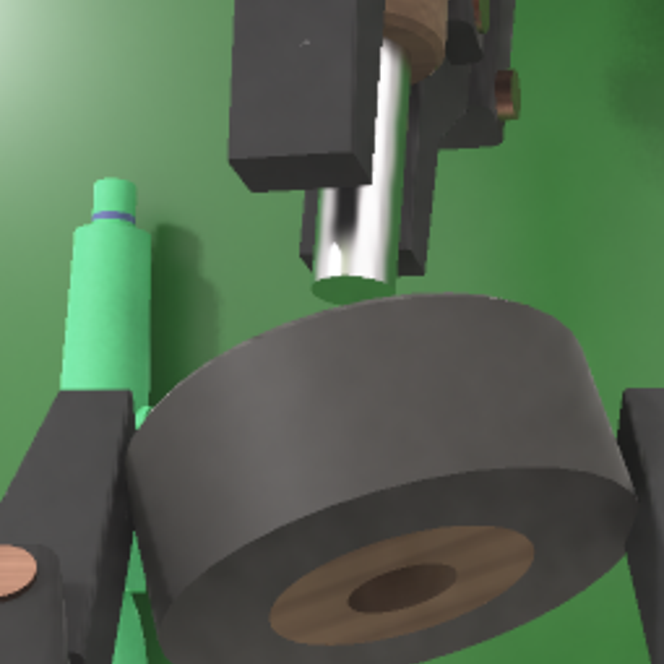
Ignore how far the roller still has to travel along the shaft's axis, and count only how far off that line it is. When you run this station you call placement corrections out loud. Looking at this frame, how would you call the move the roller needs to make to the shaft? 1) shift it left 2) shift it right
1
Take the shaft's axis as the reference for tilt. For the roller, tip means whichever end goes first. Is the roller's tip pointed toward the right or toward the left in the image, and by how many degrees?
Toward the left, 18°
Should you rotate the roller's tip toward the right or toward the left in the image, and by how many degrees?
Toward the right, 18°
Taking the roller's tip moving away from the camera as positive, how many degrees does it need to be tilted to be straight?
-12°
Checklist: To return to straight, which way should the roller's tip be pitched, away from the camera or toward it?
The tip should be pitched 12° toward the camera.
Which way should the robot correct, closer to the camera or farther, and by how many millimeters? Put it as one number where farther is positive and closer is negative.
-1.1 mm
